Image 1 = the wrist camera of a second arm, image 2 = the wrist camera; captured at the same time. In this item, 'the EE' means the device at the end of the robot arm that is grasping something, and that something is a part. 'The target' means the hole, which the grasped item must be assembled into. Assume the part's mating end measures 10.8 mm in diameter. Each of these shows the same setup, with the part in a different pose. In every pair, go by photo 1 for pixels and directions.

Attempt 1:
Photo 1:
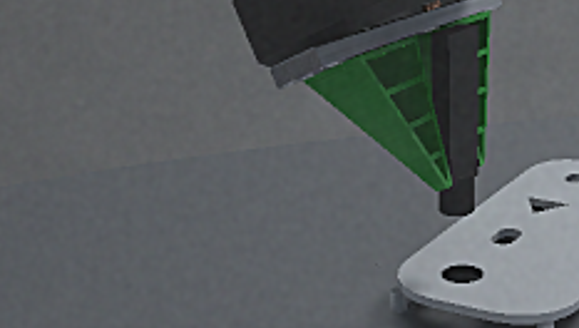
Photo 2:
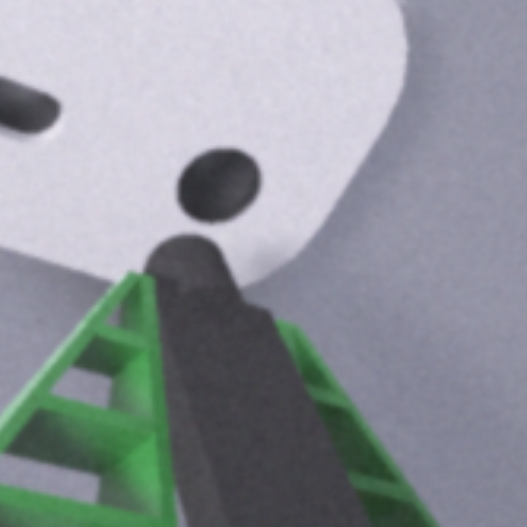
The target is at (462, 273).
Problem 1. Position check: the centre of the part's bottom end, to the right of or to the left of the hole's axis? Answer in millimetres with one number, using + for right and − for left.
-1.4
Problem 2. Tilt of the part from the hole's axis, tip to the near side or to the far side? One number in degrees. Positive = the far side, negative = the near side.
0

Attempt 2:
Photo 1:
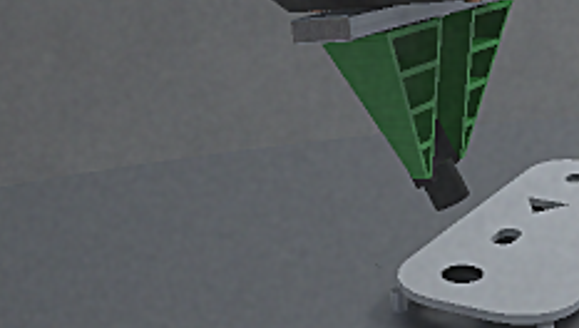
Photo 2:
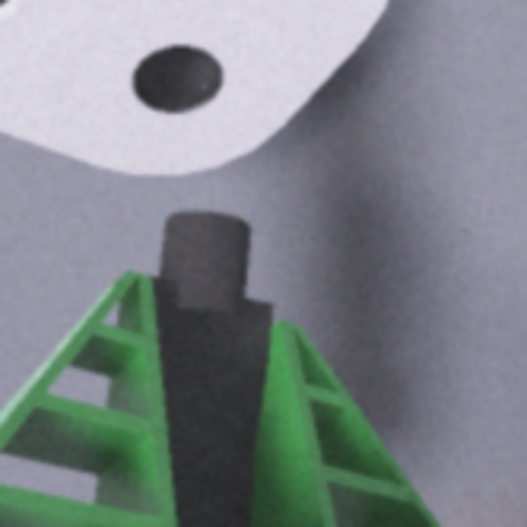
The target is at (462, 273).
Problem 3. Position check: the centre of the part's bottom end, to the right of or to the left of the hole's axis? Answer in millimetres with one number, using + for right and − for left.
-2.5
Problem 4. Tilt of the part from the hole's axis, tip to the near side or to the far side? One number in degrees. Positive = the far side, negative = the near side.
-9

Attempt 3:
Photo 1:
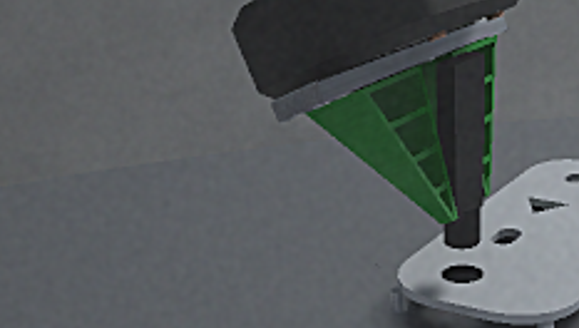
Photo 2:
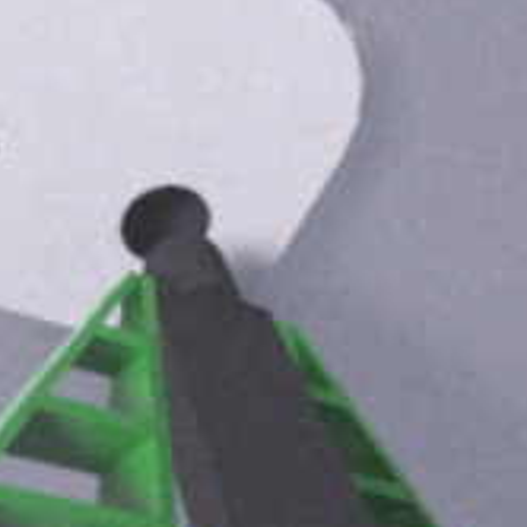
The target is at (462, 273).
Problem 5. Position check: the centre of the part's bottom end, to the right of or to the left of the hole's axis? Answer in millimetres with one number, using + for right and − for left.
0.0
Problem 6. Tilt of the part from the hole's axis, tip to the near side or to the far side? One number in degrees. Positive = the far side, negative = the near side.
0

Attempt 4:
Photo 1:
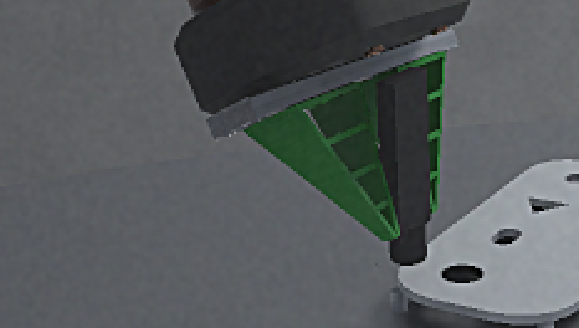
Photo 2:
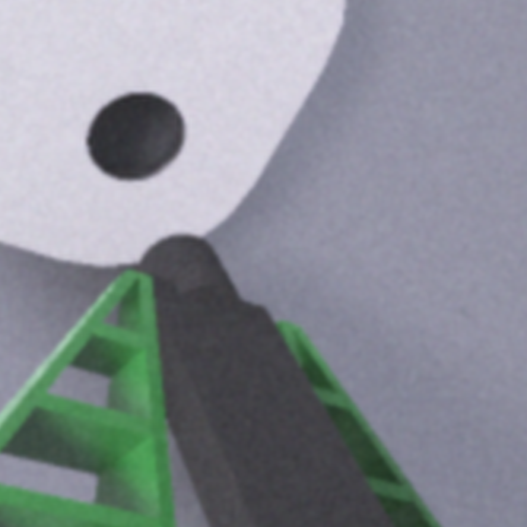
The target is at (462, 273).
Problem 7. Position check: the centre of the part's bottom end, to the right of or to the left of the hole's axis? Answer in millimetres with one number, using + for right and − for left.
-15.6
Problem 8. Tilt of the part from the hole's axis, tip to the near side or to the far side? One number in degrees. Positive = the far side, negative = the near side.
2

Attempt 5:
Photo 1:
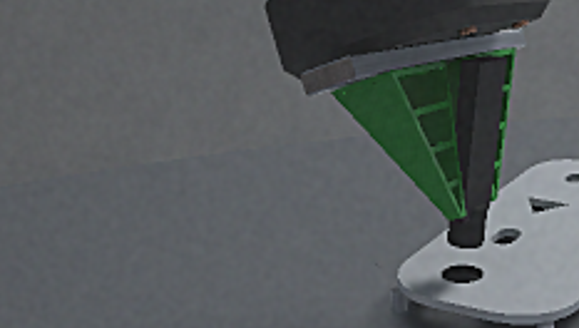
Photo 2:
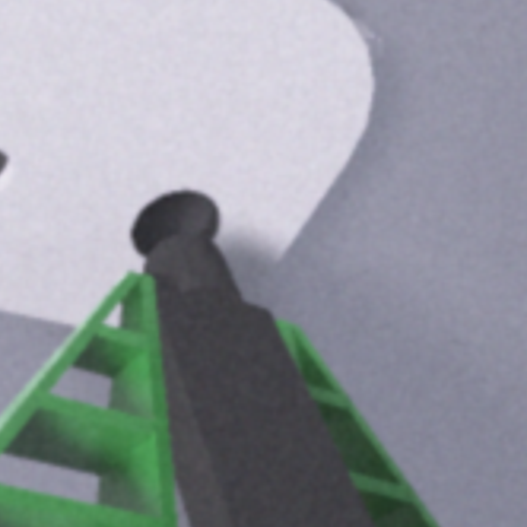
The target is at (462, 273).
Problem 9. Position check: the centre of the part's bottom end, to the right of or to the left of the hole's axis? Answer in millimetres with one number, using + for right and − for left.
1.0
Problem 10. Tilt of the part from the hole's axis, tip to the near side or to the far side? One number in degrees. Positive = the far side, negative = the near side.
-4

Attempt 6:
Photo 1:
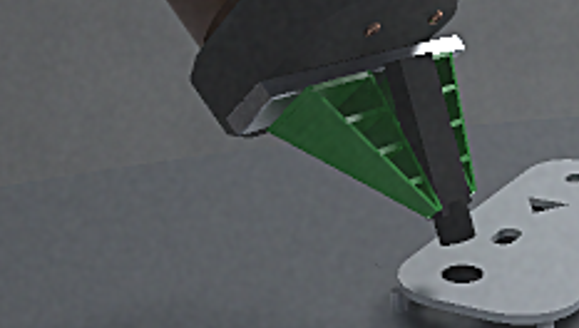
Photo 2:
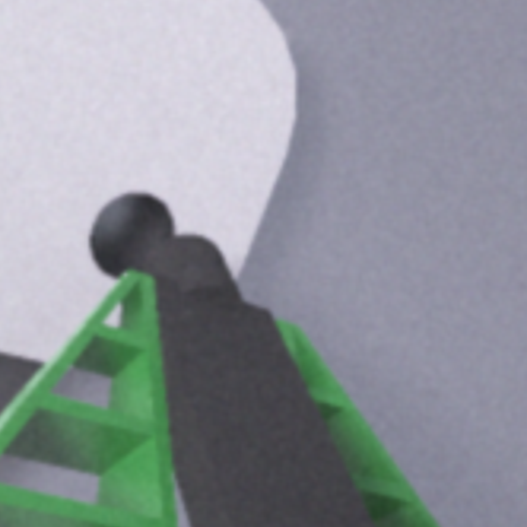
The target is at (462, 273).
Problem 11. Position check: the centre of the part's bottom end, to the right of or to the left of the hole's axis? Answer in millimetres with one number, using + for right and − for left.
-1.1
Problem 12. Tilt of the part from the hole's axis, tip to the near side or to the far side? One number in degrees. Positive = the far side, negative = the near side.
-13
